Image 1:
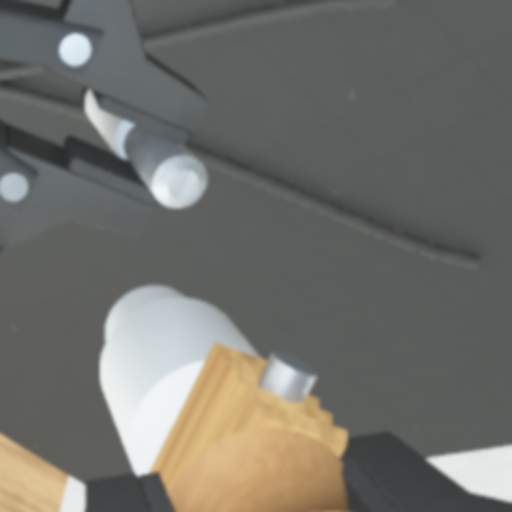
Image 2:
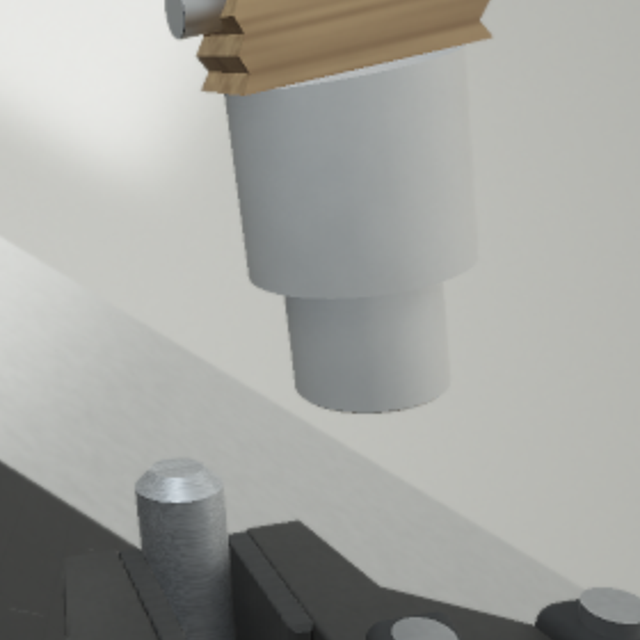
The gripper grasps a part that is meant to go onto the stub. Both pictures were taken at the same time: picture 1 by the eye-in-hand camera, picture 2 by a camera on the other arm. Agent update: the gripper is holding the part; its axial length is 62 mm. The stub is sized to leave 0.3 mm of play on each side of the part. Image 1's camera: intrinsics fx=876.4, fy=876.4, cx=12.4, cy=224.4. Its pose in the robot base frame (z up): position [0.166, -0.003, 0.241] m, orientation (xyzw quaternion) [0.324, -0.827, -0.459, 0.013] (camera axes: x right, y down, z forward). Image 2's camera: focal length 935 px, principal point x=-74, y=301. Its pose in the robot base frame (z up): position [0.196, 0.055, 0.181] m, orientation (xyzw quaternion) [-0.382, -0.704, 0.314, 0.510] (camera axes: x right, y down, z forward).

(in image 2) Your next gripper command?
Tilt the part's tail end 2.7° right and 5.4° farther from the camera, pivoting on its leading end. Shift the part 18.8 mm left and 12.4 mm closer to the camera. Then push it straight on.

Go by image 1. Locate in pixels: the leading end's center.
x=151, y=328

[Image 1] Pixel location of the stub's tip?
x=183, y=185

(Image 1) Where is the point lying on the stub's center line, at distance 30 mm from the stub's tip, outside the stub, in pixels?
x=257, y=272

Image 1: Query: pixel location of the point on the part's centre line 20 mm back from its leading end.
x=185, y=388

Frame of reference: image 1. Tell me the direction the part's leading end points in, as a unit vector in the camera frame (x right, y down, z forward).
[-0.08, -0.29, 0.95]

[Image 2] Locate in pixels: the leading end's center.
x=370, y=384

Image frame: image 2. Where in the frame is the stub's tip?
x=176, y=467

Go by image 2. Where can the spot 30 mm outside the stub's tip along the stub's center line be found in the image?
x=146, y=160

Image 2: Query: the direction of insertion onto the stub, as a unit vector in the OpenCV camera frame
[0.14, 0.97, 0.19]

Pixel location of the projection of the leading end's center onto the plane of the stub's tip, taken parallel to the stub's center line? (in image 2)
x=372, y=418

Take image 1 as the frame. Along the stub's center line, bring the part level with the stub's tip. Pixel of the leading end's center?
x=145, y=317
